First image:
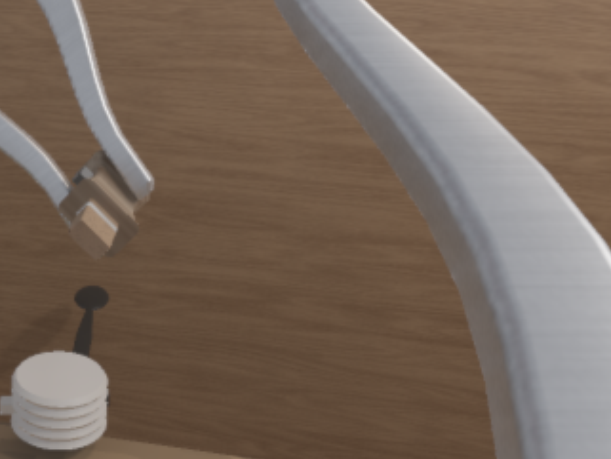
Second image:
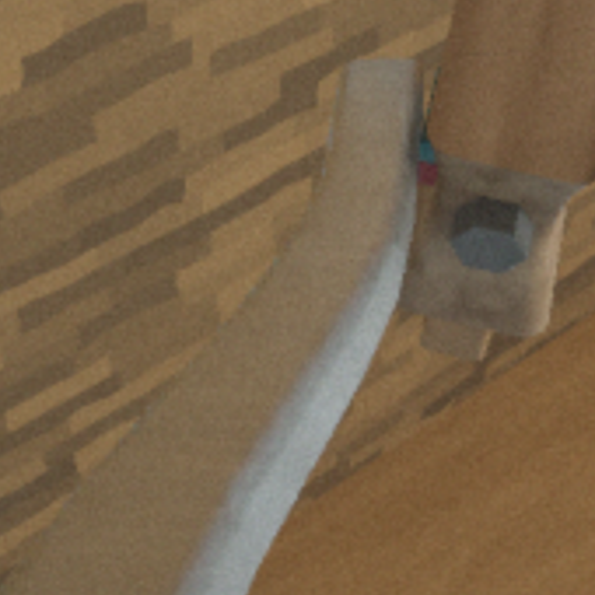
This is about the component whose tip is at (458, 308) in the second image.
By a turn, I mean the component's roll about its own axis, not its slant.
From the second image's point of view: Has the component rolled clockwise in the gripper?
Yes
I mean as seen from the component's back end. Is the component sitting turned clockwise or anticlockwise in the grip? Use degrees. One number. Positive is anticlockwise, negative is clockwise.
-8
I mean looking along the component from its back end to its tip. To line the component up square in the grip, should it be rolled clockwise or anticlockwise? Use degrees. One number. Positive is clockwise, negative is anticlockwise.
-8
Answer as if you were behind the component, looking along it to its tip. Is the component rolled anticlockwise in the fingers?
No
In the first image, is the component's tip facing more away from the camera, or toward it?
Toward
